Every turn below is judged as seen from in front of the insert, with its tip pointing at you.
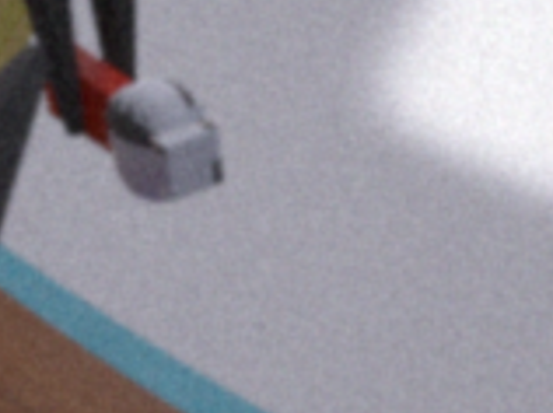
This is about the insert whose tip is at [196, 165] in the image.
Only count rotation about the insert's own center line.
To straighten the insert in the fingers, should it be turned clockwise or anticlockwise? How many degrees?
9.8 degrees clockwise

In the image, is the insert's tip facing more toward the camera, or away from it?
Toward
